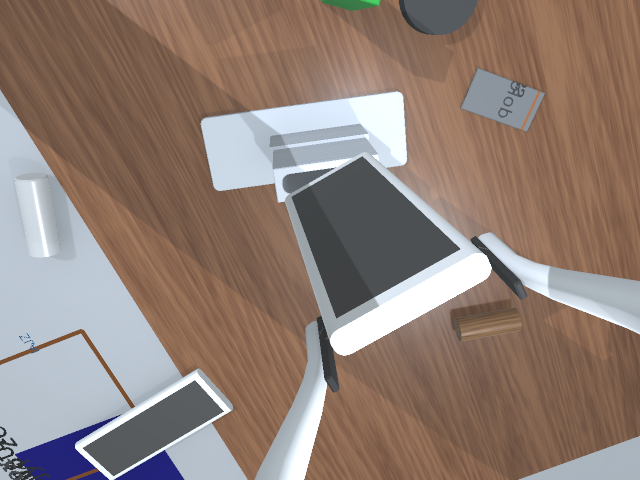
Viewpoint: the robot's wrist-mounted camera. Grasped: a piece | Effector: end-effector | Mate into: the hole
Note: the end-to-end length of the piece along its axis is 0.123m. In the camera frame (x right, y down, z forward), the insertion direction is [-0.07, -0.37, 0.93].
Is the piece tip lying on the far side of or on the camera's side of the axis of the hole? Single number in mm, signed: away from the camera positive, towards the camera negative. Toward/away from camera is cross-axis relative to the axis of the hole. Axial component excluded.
-7.4
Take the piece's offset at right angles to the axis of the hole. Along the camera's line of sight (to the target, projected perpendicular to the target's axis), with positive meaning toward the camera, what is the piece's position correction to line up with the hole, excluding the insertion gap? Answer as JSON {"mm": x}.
{"mm": -7.4}
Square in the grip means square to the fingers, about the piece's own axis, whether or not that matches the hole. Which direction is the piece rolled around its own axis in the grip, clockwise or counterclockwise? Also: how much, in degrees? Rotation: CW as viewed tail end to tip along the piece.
0 degrees
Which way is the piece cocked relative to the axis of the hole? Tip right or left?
left
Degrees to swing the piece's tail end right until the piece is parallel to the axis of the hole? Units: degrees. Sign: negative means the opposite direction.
-5
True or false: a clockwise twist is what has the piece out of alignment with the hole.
False
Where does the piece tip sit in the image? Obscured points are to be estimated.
[329, 181]
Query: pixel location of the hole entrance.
[327, 178]
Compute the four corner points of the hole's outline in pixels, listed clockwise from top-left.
[281, 175], [371, 162], [373, 182], [284, 194]
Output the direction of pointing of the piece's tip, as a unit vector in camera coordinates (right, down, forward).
[-0.15, -0.36, 0.92]
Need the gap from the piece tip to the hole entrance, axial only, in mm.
30.6 mm
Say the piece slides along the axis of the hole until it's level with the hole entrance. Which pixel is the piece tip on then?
[324, 165]
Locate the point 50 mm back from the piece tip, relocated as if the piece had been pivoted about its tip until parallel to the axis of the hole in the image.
[340, 217]
